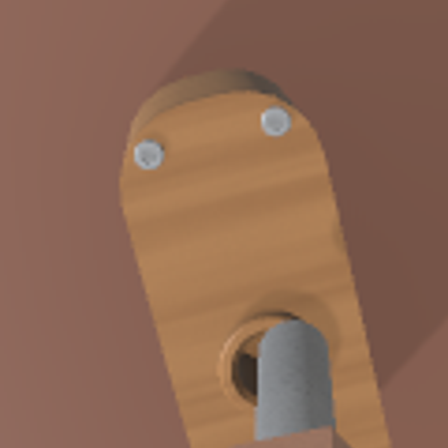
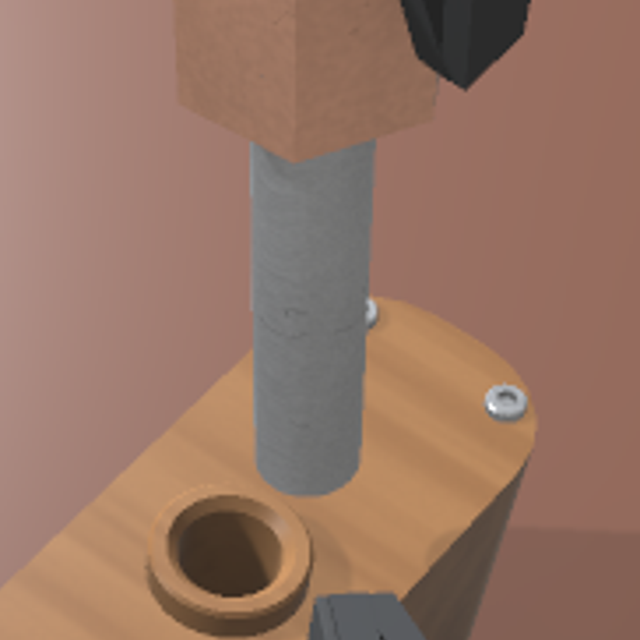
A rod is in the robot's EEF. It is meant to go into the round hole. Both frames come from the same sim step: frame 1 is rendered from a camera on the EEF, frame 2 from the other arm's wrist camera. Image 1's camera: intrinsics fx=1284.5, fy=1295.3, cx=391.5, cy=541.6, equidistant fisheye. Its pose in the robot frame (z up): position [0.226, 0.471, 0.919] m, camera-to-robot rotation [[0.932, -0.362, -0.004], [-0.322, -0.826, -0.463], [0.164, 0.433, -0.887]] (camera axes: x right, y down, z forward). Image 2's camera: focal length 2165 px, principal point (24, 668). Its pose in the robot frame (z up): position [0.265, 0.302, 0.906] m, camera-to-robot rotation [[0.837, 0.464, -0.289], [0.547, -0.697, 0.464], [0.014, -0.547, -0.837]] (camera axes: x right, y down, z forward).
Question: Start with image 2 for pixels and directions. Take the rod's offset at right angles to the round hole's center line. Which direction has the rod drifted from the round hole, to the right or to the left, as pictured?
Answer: It has drifted to the right.
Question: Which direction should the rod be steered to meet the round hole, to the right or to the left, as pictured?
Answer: It should be steered to the left.
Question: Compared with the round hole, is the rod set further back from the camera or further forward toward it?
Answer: Further back
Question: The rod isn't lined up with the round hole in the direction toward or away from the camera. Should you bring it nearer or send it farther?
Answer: Nearer
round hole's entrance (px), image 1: (272, 369)
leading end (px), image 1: (293, 353)
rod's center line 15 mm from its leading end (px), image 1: (295, 399)
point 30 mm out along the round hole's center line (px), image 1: (292, 446)
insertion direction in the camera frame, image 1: [-0.16, -0.43, 0.89]
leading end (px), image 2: (307, 455)
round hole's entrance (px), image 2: (231, 547)
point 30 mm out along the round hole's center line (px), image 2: (266, 325)
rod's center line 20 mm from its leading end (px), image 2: (310, 296)
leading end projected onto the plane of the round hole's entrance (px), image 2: (292, 531)
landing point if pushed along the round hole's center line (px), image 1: (286, 329)
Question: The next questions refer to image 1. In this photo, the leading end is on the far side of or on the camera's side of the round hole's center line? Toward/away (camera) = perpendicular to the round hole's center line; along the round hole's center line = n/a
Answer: camera's side
